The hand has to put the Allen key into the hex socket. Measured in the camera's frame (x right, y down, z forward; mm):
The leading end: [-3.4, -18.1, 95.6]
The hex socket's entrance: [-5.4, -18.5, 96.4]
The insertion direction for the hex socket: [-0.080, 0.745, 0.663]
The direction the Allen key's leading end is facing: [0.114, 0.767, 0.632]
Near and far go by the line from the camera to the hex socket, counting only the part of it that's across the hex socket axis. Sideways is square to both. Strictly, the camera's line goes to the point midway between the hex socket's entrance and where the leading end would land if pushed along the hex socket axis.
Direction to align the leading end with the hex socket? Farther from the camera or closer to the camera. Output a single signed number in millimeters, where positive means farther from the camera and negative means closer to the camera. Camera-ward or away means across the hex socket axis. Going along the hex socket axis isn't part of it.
1
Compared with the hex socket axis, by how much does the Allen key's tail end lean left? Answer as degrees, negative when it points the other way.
11
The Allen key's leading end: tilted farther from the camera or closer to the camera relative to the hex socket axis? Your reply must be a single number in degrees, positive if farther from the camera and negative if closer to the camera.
-2
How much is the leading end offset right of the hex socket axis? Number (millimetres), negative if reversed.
2
